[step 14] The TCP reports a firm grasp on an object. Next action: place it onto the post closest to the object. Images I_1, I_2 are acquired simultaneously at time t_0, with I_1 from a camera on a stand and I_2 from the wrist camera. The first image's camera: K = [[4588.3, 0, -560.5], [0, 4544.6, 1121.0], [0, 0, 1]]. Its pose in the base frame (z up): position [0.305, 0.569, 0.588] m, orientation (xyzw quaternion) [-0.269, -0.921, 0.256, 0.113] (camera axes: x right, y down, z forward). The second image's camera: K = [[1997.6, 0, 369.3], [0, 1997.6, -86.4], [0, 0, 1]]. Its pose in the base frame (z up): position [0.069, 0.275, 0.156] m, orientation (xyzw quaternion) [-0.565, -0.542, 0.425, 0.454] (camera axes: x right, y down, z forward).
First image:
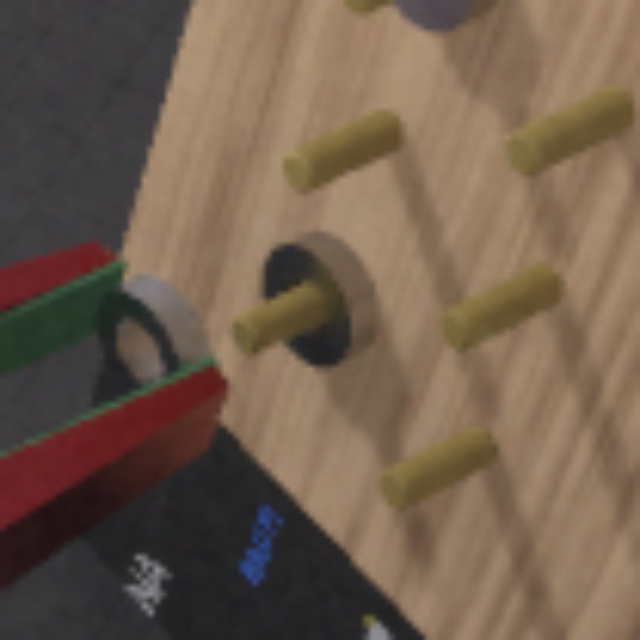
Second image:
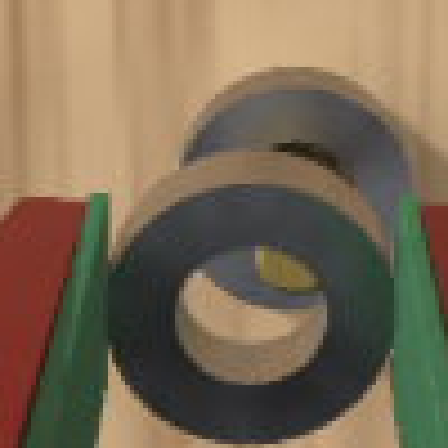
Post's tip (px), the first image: (242, 337)
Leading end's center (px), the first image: (170, 336)
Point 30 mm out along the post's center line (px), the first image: (80, 416)
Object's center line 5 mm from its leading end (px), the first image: (143, 350)
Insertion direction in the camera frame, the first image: [0.83, -0.44, 0.35]
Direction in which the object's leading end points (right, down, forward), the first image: [0.83, -0.48, 0.29]
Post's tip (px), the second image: (297, 259)
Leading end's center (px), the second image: (250, 277)
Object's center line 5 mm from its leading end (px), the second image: (251, 312)
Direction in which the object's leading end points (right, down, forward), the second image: [-0.06, -0.29, 0.95]
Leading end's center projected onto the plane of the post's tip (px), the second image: (251, 215)
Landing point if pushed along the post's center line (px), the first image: (232, 305)
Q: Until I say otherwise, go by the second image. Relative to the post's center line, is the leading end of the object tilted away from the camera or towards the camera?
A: Towards
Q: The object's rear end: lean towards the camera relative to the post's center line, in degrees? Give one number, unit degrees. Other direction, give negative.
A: -4
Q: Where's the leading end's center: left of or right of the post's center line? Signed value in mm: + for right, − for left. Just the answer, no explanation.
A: -3
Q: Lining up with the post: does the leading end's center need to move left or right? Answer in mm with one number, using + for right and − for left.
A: 3
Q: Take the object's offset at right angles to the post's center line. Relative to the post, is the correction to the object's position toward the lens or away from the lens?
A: Away from the lens
